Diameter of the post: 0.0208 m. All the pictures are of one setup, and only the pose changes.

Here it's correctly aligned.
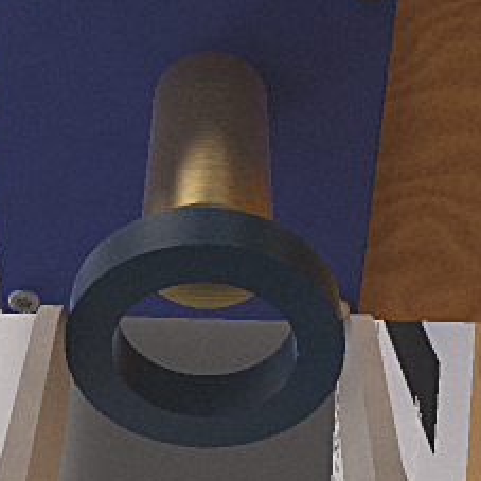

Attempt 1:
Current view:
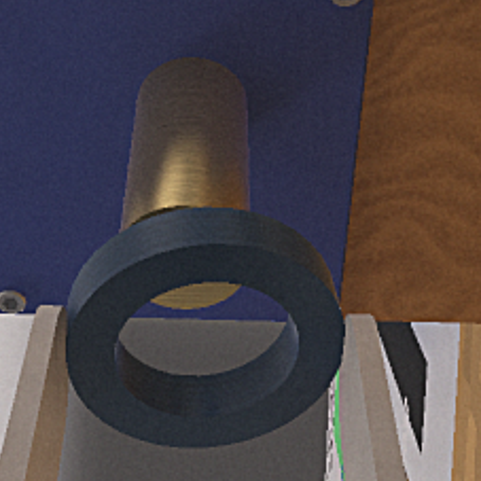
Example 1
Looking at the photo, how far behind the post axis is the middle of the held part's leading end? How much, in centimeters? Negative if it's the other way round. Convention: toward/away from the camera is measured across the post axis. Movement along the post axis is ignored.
-0.31
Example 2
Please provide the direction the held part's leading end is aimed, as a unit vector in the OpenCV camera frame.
[-0.08, -0.53, 0.85]
